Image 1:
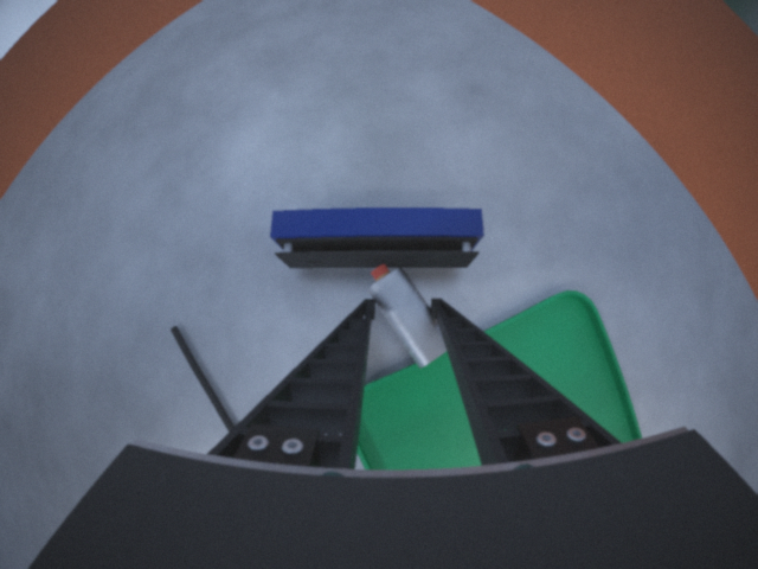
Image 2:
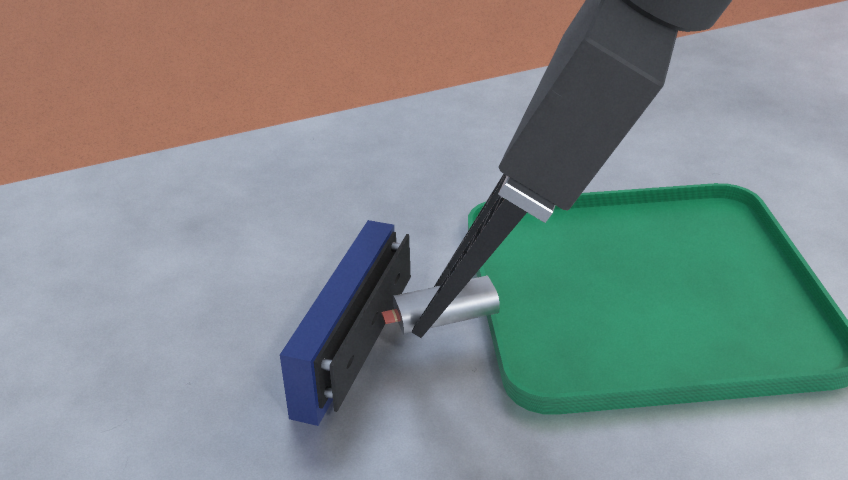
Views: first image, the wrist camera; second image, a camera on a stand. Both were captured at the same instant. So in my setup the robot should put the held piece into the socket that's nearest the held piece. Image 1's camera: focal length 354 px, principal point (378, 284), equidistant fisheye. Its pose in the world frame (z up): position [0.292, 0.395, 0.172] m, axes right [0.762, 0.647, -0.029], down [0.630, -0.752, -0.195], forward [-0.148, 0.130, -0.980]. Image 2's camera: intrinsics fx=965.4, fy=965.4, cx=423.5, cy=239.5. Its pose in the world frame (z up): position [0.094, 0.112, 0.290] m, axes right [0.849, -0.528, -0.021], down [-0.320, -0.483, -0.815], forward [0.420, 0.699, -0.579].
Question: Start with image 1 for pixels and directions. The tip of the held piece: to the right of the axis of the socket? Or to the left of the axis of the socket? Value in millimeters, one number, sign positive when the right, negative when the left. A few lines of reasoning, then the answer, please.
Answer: Tip at (377, 268), socket at (374, 261)
Gap along the axis ≈ 3.6 mm
Pushed straight in, it lands at (377, 261)
Its miss has a component of 3.3 px to the right
Scale that way ≈ 1.92 px/mm
Offset = 3.3 / 1.92 = 1.7 mm
Final answer: 1.7
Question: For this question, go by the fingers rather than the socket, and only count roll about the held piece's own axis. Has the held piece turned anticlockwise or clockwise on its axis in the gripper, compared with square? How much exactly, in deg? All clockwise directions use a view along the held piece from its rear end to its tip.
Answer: Clockwise, 1°
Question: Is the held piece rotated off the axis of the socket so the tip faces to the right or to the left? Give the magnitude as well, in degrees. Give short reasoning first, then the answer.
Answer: Tip at (377, 268)
50 mm back along its center line: (432, 348)
If it were straight, that would be at (377, 365)
The difference has a component of 54.8 px to the right
At about 2.0 px/mm, that's 54.8 / 2.0 = 27.4 mm
Its rear end leans asin(27.4 / 50) = 33° that way, so its tip points to the left
Final answer: Left, 33°
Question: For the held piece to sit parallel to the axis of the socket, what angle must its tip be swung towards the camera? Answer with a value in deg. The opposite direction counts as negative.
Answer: 4
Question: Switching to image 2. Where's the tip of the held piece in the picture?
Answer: (383, 318)
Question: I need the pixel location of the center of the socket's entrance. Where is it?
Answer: (375, 318)
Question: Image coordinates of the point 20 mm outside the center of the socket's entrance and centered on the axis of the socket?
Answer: (414, 326)
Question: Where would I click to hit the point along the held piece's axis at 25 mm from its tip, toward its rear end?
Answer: (434, 307)
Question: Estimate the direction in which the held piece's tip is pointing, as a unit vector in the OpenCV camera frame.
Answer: [-0.96, 0.20, -0.18]
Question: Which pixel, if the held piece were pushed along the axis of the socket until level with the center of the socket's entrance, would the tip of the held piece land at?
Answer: (376, 316)
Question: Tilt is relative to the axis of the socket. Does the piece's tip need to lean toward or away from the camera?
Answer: It needs to lean away from the camera.
